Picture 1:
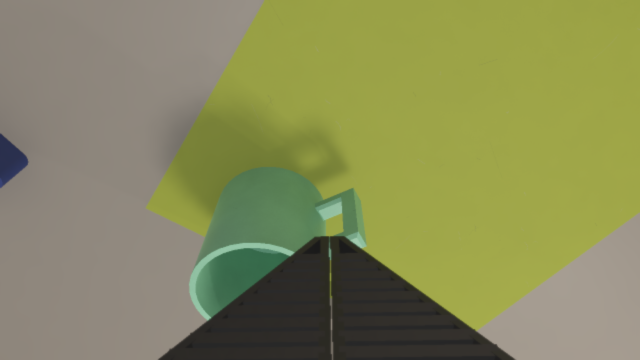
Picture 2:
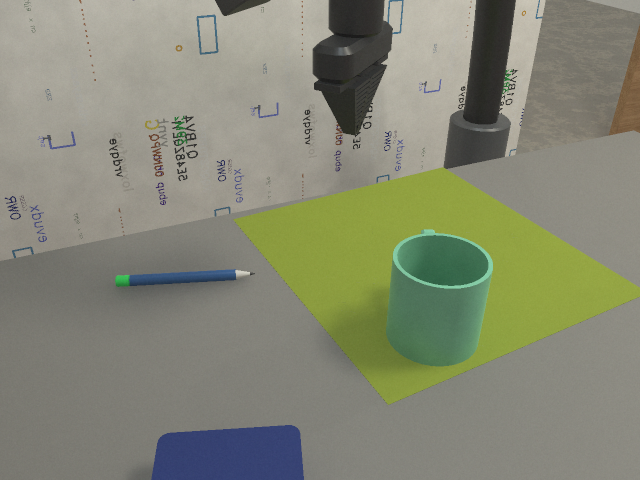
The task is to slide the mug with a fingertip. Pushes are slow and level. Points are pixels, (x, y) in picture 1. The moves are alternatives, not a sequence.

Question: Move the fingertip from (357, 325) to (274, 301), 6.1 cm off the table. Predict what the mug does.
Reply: It slides, and turns clockwise by about 30° (seen from above).

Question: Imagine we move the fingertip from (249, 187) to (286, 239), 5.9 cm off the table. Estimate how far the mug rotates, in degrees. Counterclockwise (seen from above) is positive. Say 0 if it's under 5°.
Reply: -8
